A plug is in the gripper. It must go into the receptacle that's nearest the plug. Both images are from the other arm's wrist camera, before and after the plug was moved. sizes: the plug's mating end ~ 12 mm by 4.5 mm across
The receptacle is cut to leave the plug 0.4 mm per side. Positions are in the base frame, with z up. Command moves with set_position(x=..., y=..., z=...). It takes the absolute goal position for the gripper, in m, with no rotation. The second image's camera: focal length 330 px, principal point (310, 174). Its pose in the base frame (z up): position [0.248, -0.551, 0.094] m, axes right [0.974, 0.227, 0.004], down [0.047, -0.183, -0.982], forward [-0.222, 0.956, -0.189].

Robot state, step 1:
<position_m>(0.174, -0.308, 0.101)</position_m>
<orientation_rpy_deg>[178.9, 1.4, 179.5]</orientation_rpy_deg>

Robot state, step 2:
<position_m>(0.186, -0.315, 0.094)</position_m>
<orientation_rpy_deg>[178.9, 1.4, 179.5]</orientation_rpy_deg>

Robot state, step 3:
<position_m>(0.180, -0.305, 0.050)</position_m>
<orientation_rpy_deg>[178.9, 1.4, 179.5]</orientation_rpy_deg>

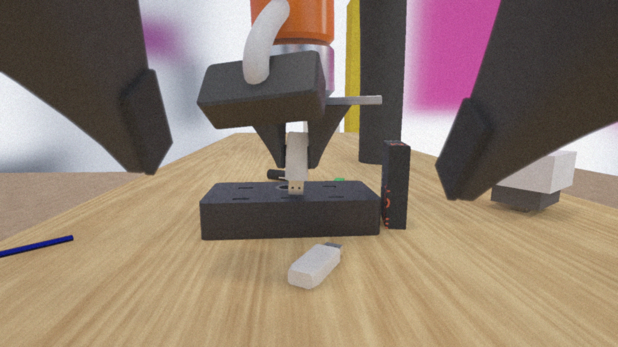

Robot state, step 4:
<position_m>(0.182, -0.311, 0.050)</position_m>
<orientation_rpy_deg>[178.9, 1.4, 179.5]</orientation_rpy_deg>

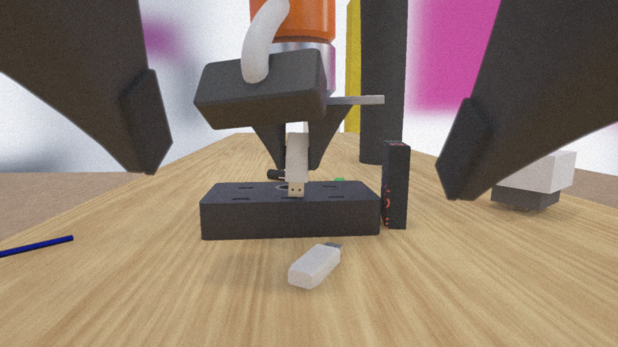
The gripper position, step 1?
(0.174, -0.308, 0.101)

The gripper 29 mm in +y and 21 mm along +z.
set_position(x=0.182, y=-0.282, z=0.071)
